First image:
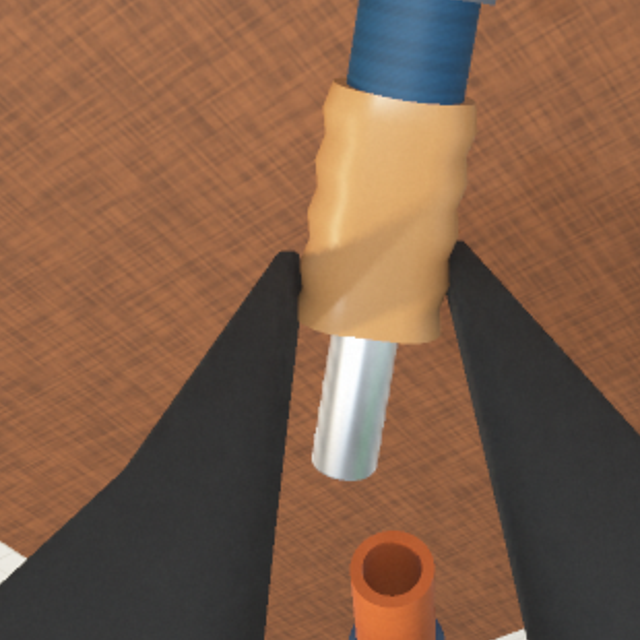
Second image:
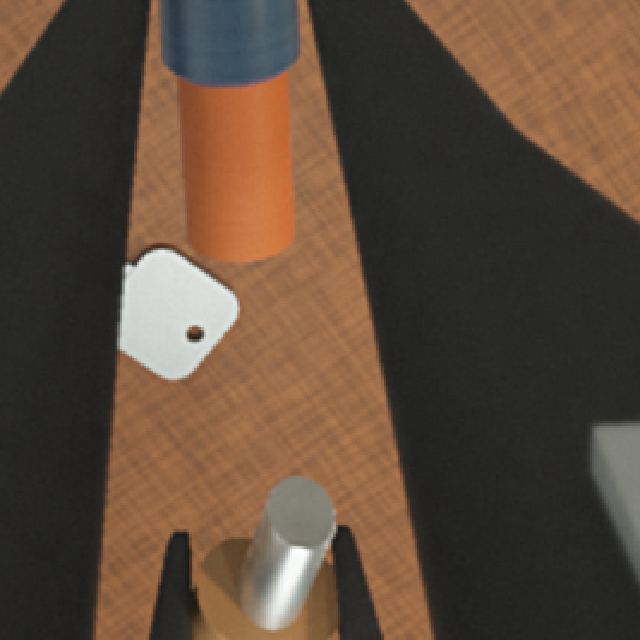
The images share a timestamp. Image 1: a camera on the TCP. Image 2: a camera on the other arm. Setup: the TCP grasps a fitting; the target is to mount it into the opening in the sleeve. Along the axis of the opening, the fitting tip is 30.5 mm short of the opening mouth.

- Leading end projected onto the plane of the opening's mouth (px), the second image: (289, 255)
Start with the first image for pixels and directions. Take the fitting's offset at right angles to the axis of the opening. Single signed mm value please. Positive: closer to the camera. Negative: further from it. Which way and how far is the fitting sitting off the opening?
4.9
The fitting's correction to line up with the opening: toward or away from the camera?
Away
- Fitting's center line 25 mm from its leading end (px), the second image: (260, 616)
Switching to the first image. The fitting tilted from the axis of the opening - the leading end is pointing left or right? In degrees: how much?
Left, 13°
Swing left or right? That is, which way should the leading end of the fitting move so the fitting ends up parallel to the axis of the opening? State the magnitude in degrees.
Right, 13°
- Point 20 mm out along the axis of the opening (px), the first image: (386, 479)
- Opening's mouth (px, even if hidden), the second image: (240, 231)
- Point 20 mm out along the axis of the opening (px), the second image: (249, 396)
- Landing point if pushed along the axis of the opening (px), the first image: (357, 604)
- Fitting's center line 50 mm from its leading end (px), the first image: (411, 55)
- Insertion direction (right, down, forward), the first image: [0.03, 0.81, 0.58]
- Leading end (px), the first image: (343, 463)
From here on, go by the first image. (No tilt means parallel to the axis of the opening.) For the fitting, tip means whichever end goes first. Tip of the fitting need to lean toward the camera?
No
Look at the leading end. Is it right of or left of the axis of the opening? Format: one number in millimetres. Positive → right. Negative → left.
-5.2
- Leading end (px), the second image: (301, 512)
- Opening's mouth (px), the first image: (392, 567)
